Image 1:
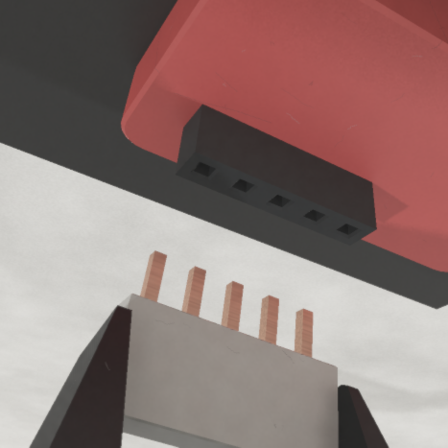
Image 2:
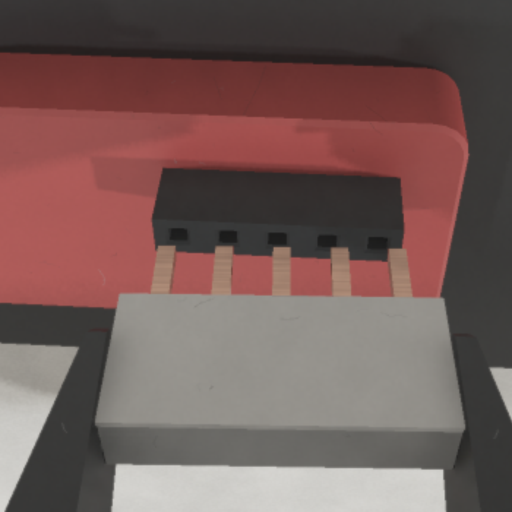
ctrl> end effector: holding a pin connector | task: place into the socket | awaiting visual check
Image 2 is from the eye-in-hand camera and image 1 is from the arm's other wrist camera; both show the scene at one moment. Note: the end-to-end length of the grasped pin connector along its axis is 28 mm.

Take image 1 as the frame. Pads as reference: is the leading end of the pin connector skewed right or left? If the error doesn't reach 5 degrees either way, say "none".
none
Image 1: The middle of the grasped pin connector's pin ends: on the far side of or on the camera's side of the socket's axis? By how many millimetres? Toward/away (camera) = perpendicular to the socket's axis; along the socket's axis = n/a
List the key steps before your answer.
Image 1: leading end at (235, 285), socket at (279, 203)
Image 2: leading end at (281, 252), socket at (277, 240)
Let g be the gap along the axis, d the offset away from image 1's camera, and s the offset to the right in image 1
s ≈ -7.4 mm
In image 1 it looks 15.6 mm out along the axis: 0.82 g + 0.57 d + 0.02 s = 15.6
In image 2 it looks 1.6 mm out along the axis: 0.77 g - 0.54 d + 0.35 s = 1.6
Solving: g = 12.4 mm, d = 9.9 mm
Answer: 9.9 mm to the far side
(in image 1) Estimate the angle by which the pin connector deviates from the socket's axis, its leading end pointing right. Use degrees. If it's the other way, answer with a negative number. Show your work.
Leading end at (235, 285)
20 mm back along its center line: (221, 395)
If it were straight, that would be at (225, 396)
The difference has a component of 4.6 px left
At about 6.07 px/mm, that's 4.6 / 6.07 = 0.8 mm
Its back end leans asin(0.8 / 20) = 2° that way, so its leading end points right
Answer: 2
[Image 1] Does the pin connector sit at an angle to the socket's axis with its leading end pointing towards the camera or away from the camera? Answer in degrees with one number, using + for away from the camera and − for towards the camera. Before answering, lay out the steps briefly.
If it were straight, the pin connector would be seen about 64° from end-on
It's seen about 63° from end-on
Its back end leans 64 - 63 = 1° towards the camera, so its leading end points away from the camera
Answer: 1
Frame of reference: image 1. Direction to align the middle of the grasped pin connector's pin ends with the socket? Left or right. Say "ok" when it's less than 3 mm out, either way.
Right
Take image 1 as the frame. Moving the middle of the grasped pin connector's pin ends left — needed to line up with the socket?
No
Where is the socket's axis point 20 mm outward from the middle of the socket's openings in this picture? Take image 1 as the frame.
(276, 304)
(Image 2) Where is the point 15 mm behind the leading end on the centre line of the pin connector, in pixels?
(280, 346)
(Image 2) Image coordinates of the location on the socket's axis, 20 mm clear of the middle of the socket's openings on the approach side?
(269, 351)
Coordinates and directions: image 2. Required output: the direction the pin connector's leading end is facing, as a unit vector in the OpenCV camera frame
[0.01, -0.62, 0.78]
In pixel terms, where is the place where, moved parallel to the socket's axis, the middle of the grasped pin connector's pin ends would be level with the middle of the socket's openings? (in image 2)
(285, 187)
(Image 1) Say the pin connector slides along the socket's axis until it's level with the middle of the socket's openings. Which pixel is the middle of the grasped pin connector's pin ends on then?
(239, 228)
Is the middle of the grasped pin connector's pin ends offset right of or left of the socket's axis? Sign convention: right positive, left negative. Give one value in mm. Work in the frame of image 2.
0.8
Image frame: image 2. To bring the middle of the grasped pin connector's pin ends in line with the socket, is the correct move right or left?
Left
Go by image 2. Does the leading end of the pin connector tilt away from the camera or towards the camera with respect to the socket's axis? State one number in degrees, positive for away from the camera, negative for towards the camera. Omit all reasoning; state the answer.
1
